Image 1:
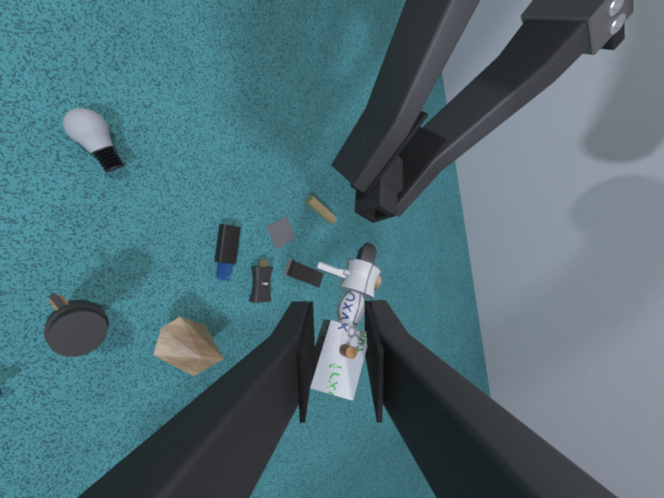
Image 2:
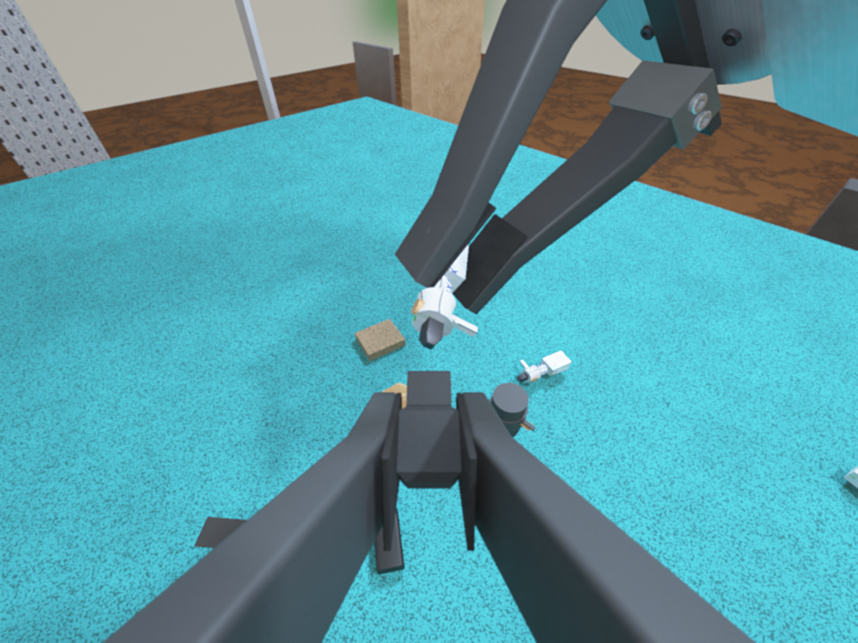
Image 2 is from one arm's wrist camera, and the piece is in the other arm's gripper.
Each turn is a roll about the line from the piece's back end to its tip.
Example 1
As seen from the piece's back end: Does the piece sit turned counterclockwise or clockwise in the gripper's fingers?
clockwise
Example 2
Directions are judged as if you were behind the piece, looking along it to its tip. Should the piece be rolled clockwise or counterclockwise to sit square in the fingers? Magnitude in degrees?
counterclockwise, 18°
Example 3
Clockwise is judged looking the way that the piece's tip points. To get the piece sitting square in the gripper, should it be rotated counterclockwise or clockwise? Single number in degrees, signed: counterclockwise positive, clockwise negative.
18
